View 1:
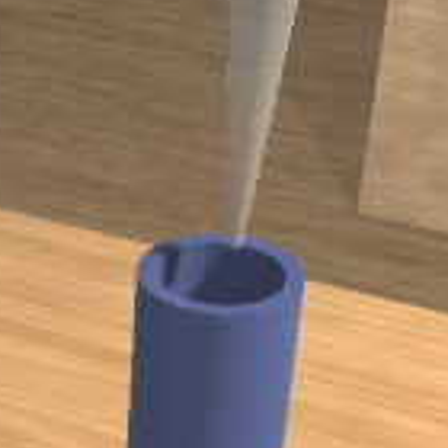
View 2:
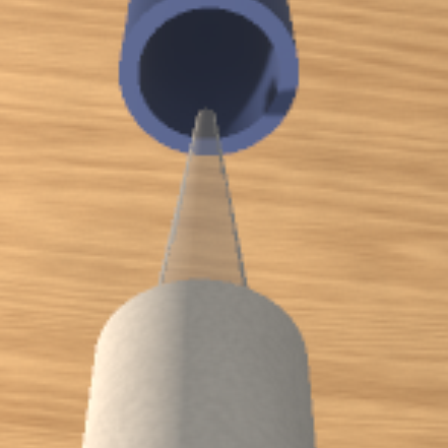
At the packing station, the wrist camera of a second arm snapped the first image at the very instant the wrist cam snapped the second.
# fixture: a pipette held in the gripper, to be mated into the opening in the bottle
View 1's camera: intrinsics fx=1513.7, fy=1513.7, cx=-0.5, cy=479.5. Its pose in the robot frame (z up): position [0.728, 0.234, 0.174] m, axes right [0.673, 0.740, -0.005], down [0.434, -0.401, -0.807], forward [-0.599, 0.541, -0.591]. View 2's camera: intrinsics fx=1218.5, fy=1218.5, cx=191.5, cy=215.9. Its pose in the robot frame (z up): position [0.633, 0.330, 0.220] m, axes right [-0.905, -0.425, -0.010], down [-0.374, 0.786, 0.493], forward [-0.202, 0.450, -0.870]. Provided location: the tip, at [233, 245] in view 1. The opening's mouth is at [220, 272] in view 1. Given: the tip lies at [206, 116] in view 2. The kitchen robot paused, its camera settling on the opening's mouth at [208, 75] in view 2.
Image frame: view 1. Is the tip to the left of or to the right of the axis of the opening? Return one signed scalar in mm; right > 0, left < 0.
1.5
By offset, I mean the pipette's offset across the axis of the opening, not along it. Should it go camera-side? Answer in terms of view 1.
Yes.
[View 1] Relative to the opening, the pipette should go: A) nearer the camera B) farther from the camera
A
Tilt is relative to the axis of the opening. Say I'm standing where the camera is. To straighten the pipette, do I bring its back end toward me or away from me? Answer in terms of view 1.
Toward
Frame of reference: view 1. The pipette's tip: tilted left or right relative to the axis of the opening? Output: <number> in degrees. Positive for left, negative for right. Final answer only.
1
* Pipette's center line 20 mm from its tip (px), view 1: [249, 112]
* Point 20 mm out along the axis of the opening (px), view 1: [232, 143]
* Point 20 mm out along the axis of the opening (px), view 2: [209, 140]
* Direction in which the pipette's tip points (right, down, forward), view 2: [0.02, -0.54, 0.84]
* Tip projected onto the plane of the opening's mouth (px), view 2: [206, 110]
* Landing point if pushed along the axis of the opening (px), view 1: [232, 257]
